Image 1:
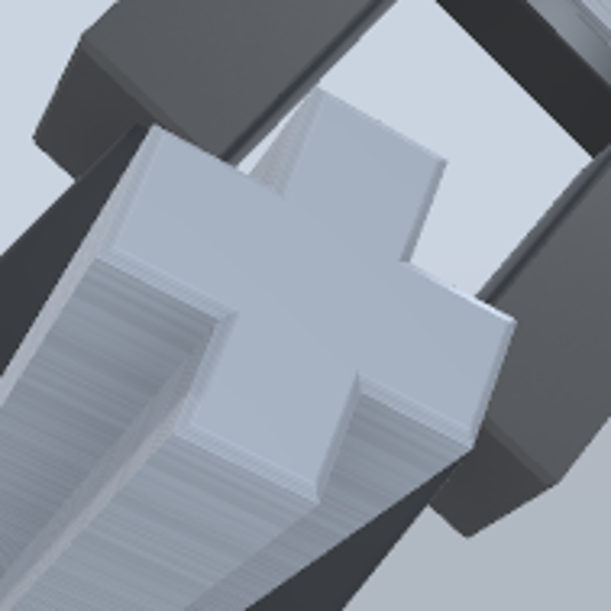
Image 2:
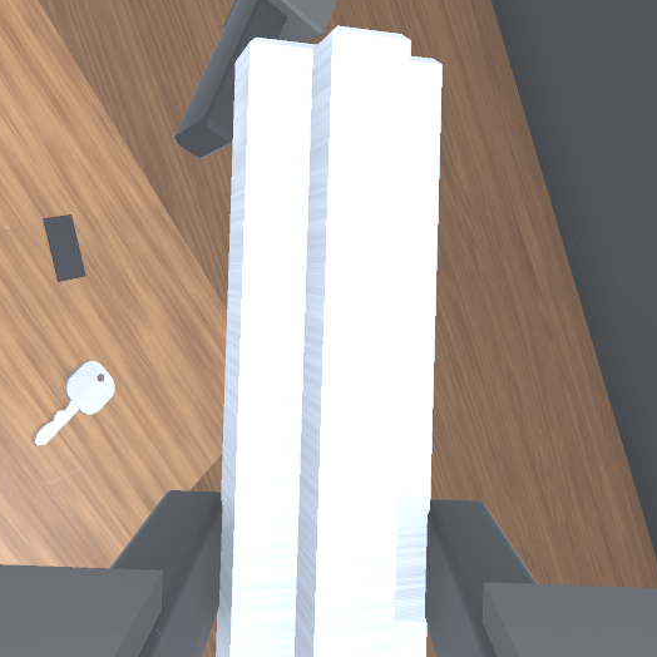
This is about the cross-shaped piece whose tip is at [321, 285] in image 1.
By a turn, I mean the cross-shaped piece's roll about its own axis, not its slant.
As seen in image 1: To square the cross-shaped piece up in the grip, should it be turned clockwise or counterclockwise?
Clockwise

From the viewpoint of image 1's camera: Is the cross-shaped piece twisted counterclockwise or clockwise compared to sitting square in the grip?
Counterclockwise

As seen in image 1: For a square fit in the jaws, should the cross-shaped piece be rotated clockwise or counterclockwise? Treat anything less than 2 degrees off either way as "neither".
Clockwise
